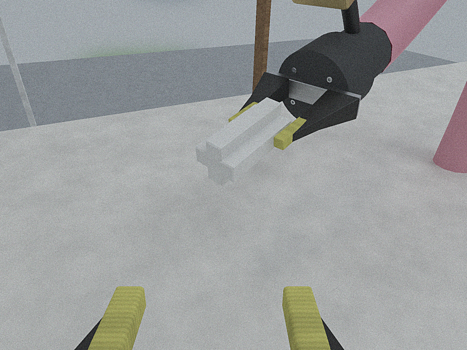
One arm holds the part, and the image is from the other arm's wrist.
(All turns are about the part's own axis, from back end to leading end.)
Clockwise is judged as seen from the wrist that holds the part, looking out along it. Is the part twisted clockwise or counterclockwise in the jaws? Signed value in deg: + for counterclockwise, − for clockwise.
+6

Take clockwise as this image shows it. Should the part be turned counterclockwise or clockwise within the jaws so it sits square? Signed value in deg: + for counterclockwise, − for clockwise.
+6

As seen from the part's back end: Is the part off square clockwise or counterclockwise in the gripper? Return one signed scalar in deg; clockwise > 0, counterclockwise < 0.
-6
